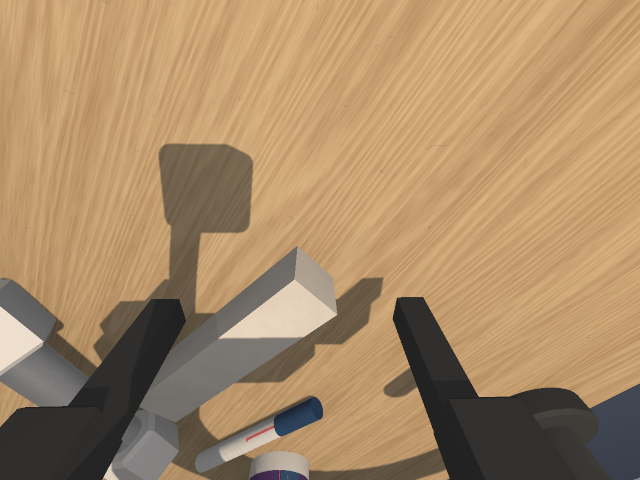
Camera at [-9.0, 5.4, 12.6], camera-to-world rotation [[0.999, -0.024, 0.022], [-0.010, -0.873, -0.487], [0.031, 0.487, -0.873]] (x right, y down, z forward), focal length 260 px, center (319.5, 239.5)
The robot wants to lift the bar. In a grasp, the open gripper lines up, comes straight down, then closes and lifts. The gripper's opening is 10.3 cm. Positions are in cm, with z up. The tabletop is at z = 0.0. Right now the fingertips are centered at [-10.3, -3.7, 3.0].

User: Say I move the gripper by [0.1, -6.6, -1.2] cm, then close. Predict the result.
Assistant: A finger hits the bar on the way in.

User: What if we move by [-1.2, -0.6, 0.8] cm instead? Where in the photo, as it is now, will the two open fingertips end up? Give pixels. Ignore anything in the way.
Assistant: [154, 331] and [373, 328]

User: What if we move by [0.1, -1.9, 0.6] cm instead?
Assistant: [190, 346] and [394, 343]

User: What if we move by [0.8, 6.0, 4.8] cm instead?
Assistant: [49, 260] and [522, 258]
